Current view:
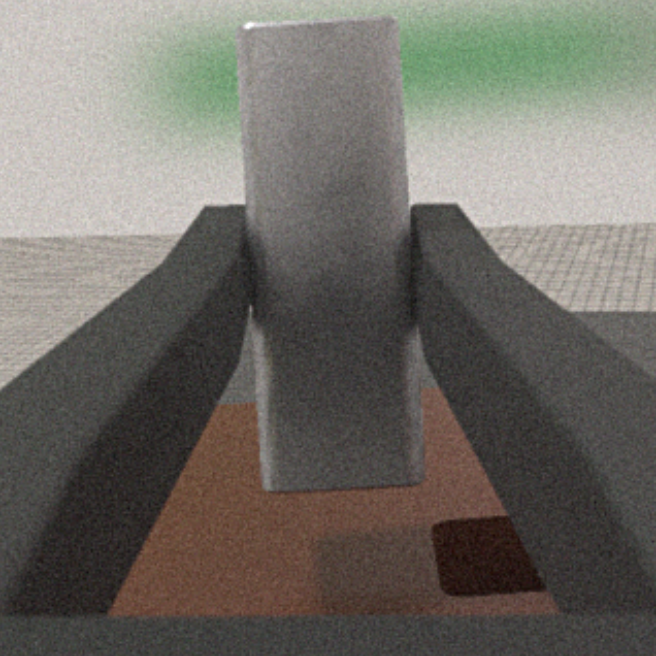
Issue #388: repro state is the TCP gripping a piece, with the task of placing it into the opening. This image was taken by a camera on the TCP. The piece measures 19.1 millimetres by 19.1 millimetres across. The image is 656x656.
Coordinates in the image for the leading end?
x=344, y=467

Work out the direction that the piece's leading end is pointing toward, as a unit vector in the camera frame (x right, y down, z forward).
[0.06, 1.00, -0.02]

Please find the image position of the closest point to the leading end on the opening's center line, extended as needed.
x=507, y=455

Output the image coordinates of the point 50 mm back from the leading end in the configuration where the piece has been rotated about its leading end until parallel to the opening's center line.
x=307, y=59

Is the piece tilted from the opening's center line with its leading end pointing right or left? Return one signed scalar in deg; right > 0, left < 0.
-1

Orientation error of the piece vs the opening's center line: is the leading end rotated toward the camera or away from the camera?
toward

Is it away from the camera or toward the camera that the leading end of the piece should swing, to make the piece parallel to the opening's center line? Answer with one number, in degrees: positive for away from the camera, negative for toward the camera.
6

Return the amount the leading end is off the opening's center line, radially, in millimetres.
19.8 mm
